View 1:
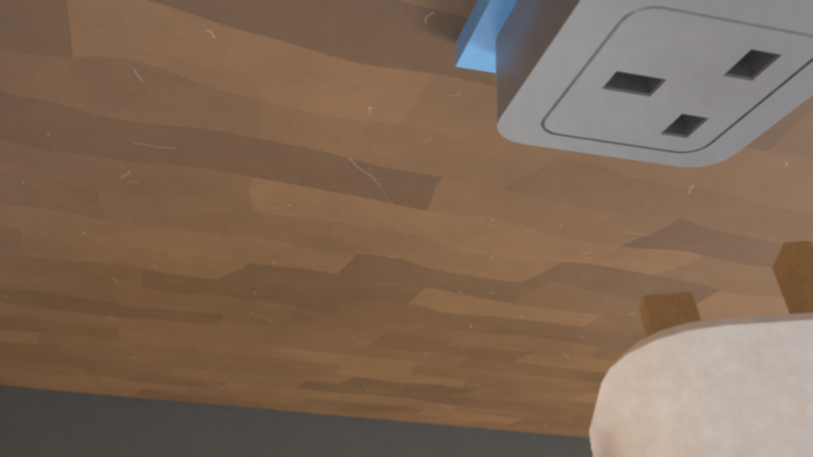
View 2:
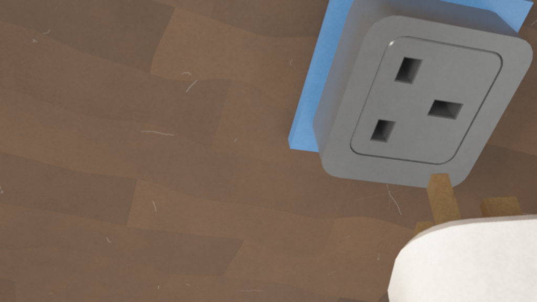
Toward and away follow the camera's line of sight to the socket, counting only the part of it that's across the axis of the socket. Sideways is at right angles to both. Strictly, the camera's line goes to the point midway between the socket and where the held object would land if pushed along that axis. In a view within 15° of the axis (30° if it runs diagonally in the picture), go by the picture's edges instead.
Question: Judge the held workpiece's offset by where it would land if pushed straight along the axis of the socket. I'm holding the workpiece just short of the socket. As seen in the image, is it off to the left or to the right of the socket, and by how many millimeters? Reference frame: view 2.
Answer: To the left, 2.8 mm
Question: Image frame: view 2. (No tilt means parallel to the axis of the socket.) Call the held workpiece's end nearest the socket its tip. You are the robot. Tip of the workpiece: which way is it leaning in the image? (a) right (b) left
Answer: a
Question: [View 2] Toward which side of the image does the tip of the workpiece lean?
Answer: Right
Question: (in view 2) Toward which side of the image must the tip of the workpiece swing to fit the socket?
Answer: Left
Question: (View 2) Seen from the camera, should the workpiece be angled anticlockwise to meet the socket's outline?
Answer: No
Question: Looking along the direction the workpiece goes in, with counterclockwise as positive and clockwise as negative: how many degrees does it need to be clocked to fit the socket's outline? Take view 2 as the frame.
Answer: -18°
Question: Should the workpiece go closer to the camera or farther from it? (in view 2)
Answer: Closer
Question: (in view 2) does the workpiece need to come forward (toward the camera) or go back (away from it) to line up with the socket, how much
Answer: forward, 1.2 mm
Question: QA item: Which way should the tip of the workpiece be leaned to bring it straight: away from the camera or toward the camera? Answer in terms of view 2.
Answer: The tip should be leaned 11° away from the camera.
